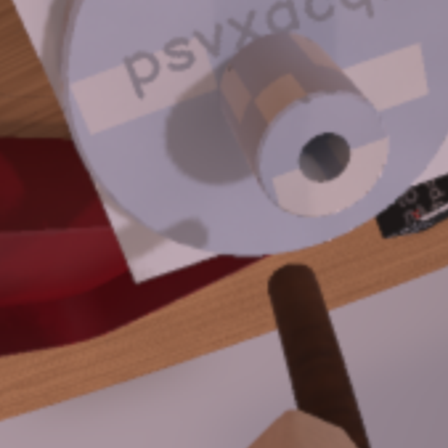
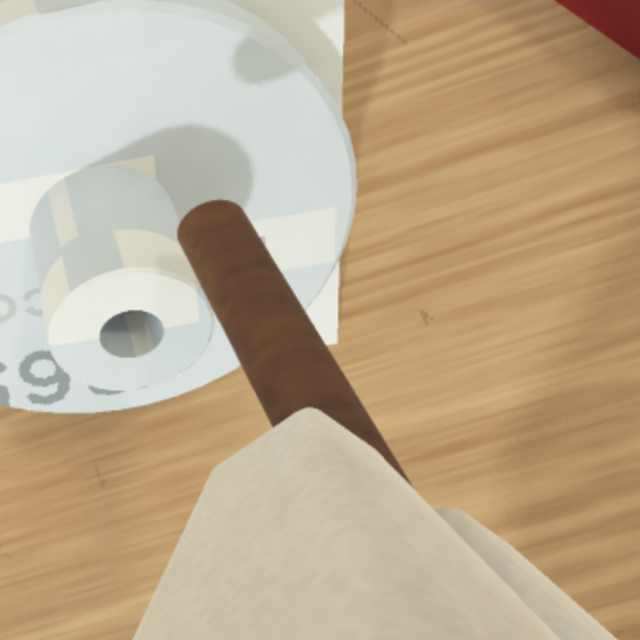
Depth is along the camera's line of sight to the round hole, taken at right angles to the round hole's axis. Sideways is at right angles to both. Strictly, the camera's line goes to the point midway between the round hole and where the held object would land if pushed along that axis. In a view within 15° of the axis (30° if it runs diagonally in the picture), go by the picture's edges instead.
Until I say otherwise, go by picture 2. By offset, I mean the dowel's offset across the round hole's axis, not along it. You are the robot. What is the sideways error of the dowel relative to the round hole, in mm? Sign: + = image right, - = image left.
+9.7 mm
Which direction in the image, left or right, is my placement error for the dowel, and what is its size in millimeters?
Right, 9.7 mm
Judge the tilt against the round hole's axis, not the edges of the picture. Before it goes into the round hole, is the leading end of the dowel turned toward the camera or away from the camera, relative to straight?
toward
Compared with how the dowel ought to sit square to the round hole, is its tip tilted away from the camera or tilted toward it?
Toward it
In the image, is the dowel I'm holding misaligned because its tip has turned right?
No
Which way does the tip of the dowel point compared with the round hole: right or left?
Left
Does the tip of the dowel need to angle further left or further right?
Further right
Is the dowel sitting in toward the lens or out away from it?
in
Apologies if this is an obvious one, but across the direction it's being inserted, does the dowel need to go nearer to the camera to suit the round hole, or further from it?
further
